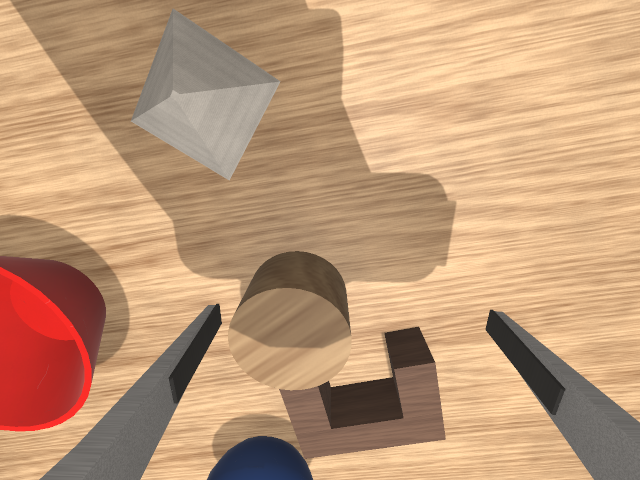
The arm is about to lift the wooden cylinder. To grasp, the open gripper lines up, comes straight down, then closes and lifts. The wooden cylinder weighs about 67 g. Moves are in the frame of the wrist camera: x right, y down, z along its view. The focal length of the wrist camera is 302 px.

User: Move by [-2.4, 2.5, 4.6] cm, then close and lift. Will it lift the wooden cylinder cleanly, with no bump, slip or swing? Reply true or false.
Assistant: true
